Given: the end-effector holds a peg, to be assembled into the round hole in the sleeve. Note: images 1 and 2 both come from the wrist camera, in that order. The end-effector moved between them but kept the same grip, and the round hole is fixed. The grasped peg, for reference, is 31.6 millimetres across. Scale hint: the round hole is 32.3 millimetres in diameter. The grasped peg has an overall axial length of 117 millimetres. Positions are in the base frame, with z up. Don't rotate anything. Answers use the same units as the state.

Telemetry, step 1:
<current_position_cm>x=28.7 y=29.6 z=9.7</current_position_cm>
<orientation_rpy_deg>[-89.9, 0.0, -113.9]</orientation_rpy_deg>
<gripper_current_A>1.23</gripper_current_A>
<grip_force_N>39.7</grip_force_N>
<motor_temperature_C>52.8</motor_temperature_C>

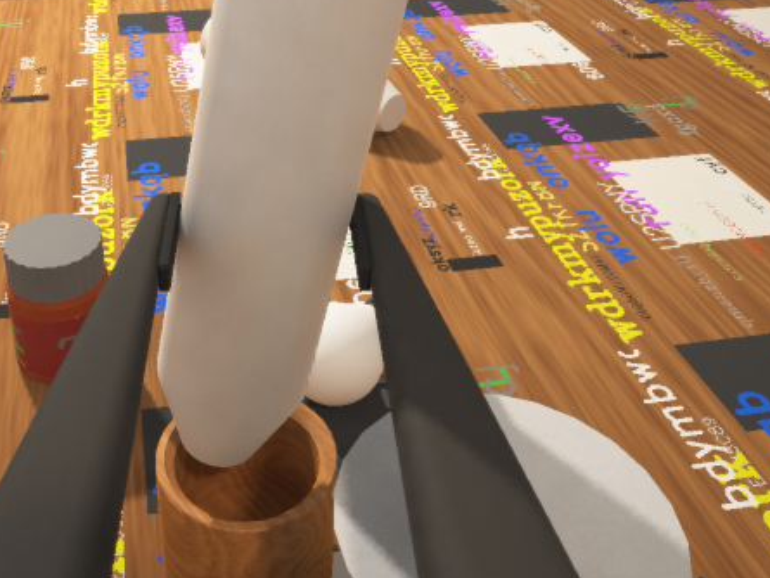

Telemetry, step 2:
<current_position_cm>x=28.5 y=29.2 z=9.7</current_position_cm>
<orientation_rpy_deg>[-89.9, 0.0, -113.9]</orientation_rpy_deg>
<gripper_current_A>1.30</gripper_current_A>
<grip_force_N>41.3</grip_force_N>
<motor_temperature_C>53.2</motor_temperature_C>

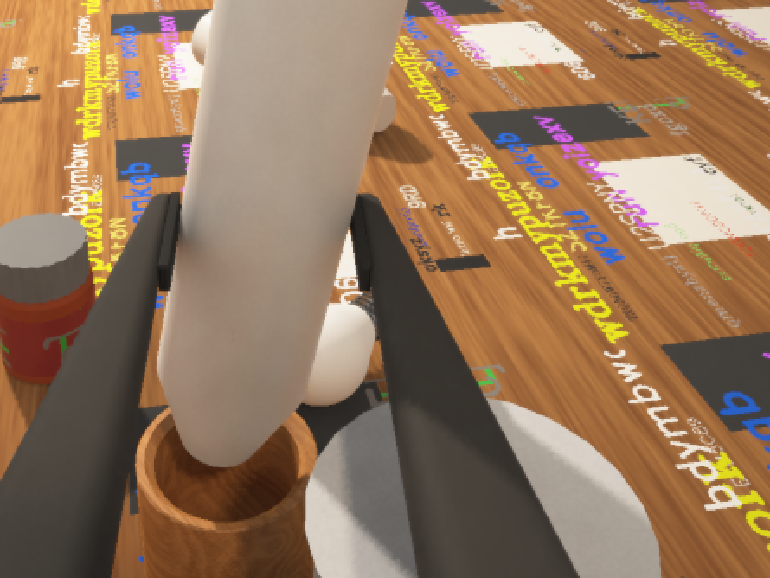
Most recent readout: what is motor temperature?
53.2 C
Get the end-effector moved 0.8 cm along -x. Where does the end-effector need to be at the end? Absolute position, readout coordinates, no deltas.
x=27.7 y=29.2 z=9.7
